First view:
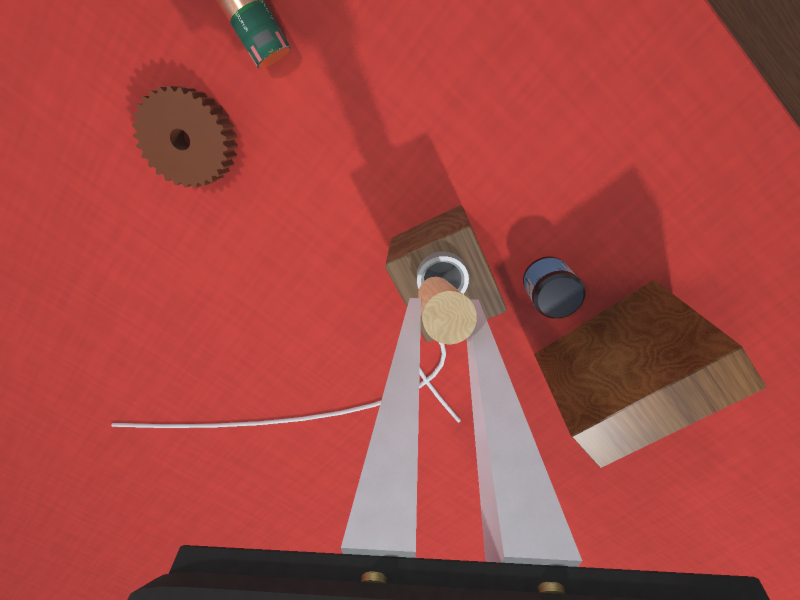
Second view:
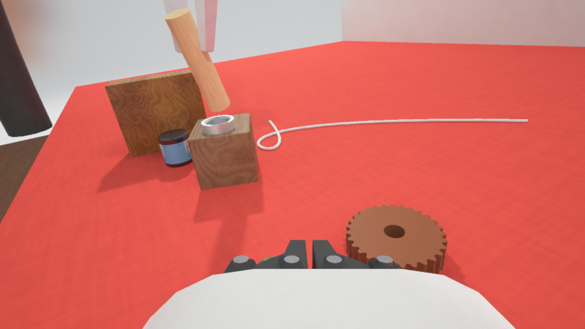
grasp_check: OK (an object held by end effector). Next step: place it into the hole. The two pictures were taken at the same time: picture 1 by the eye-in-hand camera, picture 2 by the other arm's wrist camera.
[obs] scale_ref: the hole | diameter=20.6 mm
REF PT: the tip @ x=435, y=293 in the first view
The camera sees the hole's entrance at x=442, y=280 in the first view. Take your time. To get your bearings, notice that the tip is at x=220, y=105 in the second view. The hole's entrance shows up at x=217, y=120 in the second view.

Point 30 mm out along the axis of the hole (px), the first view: x=445, y=305
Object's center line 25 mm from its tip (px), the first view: x=438, y=299
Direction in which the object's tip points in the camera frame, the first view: [0.03, -0.12, 0.99]
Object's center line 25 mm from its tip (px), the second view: x=208, y=79
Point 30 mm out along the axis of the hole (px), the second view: x=209, y=85
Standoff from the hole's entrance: 12.4 mm
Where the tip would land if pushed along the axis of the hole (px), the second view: x=223, y=119
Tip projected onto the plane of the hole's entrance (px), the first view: x=434, y=284
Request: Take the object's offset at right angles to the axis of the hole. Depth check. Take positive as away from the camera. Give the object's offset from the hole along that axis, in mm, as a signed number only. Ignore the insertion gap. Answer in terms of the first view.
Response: +1.6
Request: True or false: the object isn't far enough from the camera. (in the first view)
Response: False
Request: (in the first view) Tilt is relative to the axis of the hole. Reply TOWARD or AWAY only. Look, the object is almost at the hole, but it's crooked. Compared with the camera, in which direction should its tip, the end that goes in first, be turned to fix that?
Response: TOWARD
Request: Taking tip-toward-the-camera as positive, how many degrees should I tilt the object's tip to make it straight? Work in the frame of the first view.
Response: 19 degrees
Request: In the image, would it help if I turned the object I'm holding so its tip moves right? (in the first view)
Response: Yes
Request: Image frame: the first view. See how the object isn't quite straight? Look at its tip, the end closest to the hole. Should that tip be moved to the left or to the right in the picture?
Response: Right
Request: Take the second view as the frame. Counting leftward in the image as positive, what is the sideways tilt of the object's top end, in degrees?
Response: 12°
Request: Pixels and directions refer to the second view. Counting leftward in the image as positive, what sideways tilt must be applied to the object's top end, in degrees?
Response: -12°
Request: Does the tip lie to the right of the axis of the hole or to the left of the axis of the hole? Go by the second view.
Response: Right
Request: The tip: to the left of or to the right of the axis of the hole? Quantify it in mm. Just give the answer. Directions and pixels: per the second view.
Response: Right, 4.7 mm
